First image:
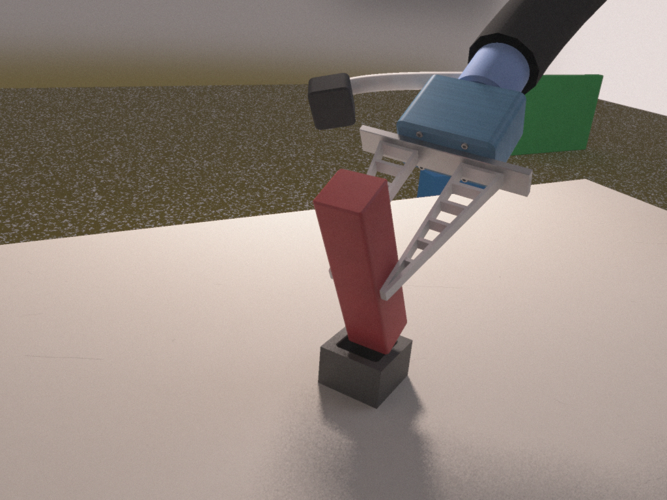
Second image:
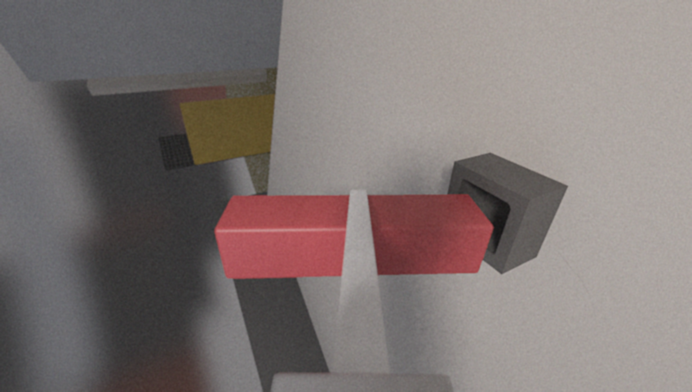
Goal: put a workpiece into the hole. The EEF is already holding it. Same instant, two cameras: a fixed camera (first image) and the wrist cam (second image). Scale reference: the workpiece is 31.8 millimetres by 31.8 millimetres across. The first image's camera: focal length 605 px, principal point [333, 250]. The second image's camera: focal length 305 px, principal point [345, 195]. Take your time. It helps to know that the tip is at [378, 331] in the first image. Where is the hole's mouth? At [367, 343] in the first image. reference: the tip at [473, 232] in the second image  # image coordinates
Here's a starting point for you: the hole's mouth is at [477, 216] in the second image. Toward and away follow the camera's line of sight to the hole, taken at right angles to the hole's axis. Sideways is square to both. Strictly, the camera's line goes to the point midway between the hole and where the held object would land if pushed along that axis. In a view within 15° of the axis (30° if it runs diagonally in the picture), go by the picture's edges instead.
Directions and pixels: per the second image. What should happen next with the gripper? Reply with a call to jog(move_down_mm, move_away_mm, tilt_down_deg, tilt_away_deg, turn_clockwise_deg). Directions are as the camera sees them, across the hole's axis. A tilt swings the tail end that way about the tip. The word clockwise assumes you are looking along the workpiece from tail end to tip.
jog(-7.6, 1.0, 19, -17, 0)
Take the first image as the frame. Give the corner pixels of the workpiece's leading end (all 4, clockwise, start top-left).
[369, 309], [406, 322], [387, 354], [349, 340]
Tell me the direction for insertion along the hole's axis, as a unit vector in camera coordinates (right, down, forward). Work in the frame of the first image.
[-0.07, 0.91, 0.41]
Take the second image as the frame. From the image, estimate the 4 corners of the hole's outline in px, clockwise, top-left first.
[461, 178], [510, 205], [493, 255], [450, 224]
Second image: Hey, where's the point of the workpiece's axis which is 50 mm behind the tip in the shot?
[381, 233]
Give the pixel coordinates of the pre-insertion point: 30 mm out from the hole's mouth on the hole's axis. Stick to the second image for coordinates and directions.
[436, 230]
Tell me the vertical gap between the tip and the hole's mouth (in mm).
8.3 mm
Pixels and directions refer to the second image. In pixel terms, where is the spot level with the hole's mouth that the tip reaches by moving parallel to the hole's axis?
[484, 228]
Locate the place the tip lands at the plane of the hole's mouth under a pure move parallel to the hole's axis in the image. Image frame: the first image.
[377, 341]
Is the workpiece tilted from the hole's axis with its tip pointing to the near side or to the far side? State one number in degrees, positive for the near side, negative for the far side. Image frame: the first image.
-22
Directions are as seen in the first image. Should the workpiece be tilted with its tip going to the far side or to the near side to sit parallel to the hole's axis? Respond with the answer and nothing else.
Near side
